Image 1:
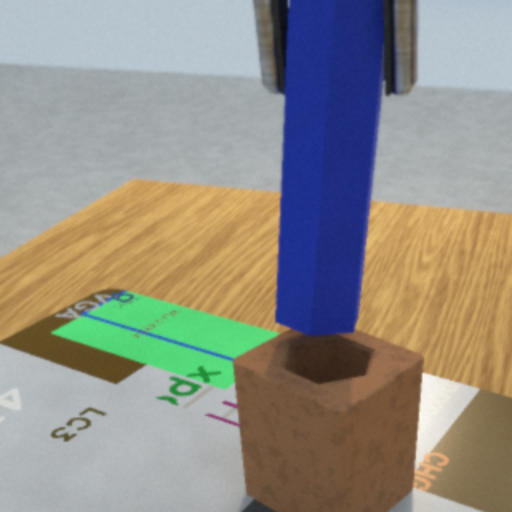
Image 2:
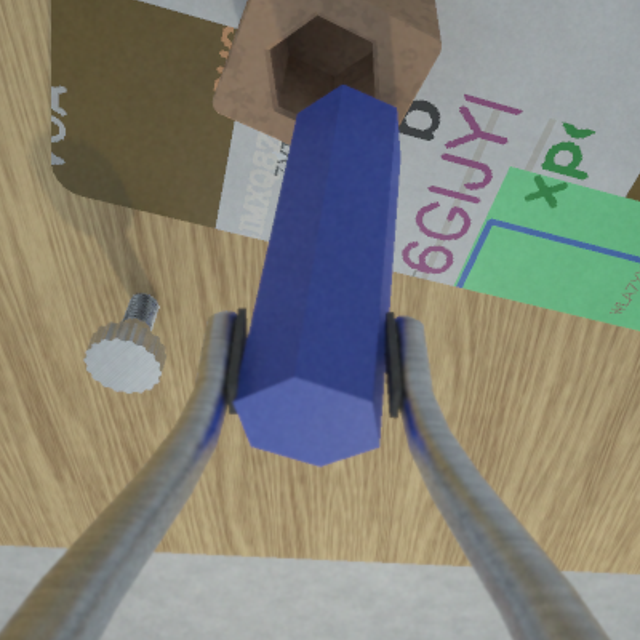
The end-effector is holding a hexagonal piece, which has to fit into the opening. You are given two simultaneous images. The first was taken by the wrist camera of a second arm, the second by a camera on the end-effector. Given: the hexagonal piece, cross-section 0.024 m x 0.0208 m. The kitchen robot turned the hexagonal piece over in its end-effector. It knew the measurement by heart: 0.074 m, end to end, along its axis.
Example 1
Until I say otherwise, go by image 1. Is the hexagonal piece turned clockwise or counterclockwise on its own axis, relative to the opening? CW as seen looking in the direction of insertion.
counterclockwise
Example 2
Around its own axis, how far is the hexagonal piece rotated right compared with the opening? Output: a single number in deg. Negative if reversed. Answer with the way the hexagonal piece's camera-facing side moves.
2
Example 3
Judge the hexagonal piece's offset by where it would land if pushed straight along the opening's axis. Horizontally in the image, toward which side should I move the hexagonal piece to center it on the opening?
The right.
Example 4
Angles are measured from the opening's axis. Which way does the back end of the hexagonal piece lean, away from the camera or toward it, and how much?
Away from the camera, 6 degrees.
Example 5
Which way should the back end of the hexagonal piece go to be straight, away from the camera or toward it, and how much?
Toward the camera, 6 degrees.
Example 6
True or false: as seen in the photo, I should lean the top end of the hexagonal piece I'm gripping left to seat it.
True
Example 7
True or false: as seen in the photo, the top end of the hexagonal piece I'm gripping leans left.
False
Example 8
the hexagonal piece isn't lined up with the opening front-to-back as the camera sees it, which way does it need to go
forward, toward the camera
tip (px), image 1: (317, 319)
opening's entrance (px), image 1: (328, 358)
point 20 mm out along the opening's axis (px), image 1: (327, 285)
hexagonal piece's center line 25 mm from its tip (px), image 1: (324, 223)
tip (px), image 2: (350, 135)
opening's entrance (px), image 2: (323, 77)
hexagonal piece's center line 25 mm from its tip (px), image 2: (339, 212)
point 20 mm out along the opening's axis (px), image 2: (317, 122)
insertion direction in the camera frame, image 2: [0.03, -0.70, 0.71]
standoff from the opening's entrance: 5.3 mm
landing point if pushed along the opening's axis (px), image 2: (350, 124)
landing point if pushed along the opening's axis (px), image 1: (317, 337)
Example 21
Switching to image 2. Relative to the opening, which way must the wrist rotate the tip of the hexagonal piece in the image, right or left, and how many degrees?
Left, 3 degrees
